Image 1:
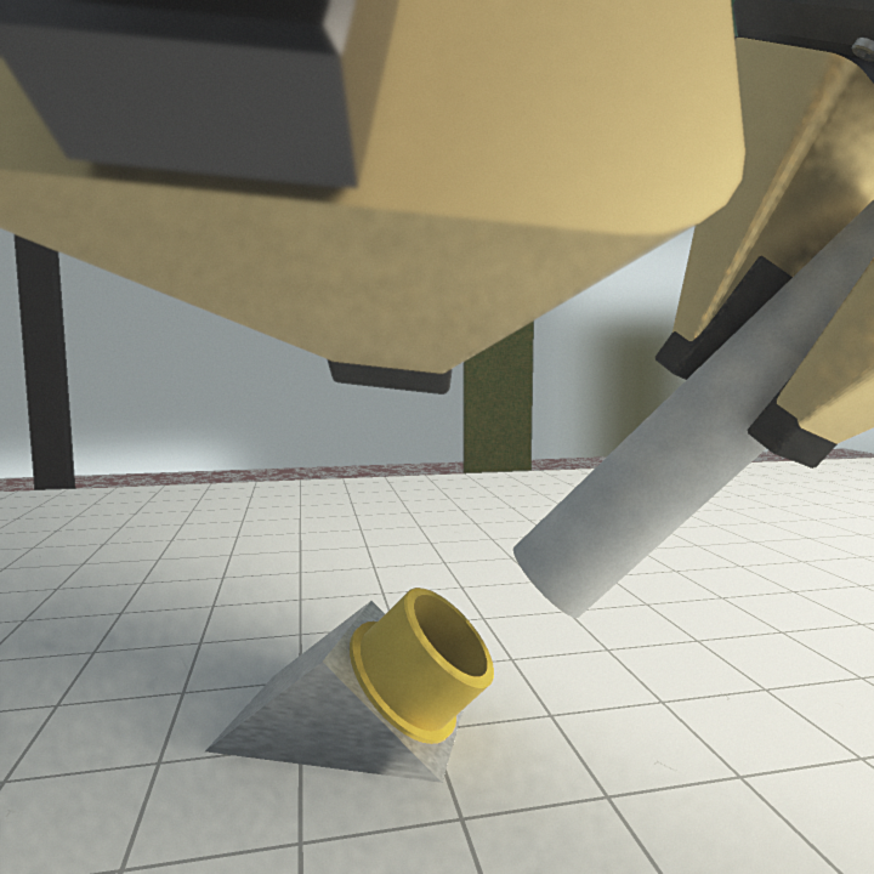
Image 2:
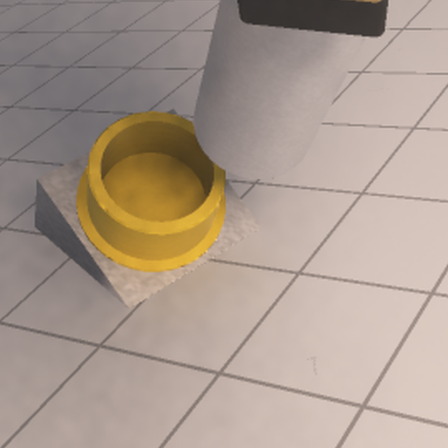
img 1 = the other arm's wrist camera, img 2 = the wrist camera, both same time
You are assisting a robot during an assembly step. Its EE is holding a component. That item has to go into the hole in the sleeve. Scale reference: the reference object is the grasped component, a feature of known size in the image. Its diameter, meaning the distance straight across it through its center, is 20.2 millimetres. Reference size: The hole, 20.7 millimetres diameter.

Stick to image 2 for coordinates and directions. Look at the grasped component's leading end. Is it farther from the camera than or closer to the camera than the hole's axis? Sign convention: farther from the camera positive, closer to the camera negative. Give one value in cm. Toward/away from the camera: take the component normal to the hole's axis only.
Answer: +0.4
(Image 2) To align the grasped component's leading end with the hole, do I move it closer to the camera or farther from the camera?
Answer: Closer
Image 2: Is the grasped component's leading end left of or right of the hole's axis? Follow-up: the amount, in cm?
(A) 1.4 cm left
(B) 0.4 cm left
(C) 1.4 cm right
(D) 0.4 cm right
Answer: C
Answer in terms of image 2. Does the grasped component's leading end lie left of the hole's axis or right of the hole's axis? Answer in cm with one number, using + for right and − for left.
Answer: +1.4
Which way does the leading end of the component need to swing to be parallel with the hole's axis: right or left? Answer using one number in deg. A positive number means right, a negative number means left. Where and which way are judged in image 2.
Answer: 0.0
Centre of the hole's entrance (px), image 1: (451, 634)
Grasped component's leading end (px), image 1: (546, 580)
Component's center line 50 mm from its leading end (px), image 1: (722, 416)
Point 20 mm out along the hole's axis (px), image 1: (518, 570)
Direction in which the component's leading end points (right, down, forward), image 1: [-0.67, 0.71, 0.22]
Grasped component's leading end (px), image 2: (253, 125)
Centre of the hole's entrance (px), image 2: (158, 170)
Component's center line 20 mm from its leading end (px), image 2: (277, 60)
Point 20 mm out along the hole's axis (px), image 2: (167, 117)
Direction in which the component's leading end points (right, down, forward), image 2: [-0.27, 0.35, 0.90]
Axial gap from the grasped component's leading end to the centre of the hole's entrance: 1.9 cm
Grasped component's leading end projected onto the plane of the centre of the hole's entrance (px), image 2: (235, 174)
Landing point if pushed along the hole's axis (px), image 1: (485, 637)
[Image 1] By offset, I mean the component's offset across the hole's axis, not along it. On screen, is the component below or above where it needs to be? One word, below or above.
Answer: below
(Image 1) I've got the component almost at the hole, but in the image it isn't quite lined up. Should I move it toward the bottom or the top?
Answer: top
